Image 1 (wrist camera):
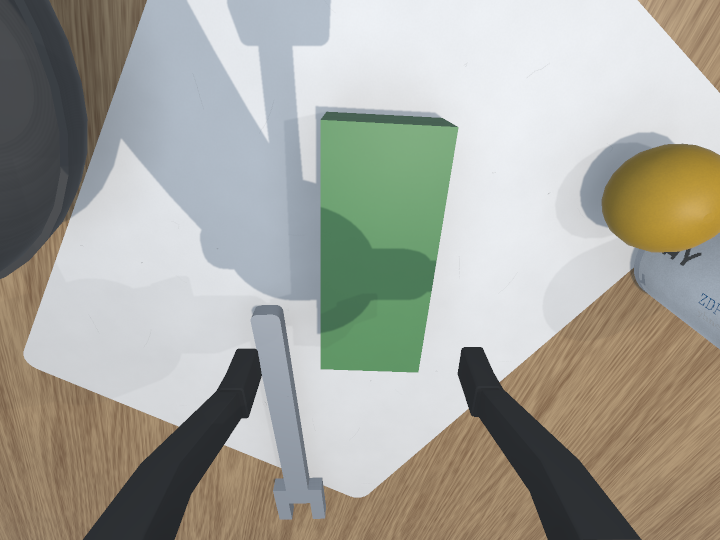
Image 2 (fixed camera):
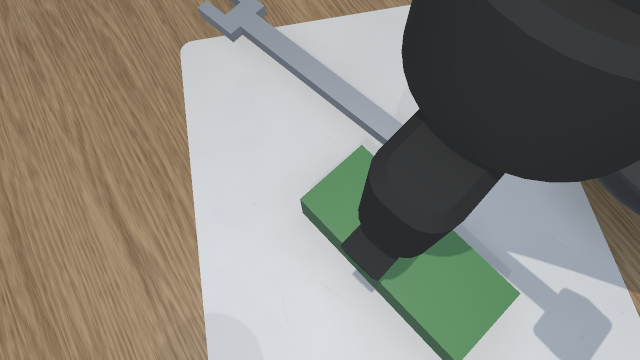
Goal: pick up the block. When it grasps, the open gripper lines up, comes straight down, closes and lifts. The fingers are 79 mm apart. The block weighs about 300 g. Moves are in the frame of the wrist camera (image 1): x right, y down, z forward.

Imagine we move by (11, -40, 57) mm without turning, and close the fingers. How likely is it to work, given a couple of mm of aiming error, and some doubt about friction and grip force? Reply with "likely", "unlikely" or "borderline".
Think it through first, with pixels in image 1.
Open fingertips: (307, 263) and (450, 262)
Their height above the table: 31 mm
Way in: clear.
The fingers overlap it by 6 mm from their tips.
Width at the pads: 61 mm
Once gripped, the pads press on it head-on.
Weight: about 300 g
Center of mass: (376, 253), 0 mm horizontally from the middle of where it's gripped
The pads can hold that.
Answer: likely
